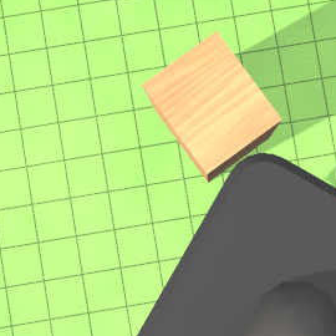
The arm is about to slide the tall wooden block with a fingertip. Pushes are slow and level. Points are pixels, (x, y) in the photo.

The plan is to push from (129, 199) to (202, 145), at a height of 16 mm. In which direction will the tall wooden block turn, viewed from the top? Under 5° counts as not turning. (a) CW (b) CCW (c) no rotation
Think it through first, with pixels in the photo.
In the photo, it goes mostly right.
The center of mass is at (211, 114). Projected to the push's height, it's at (212, 119).
The push's line passes below the center of mass.
Pushing right, below the center of mass, turns it counterclockwise.
Answer: b
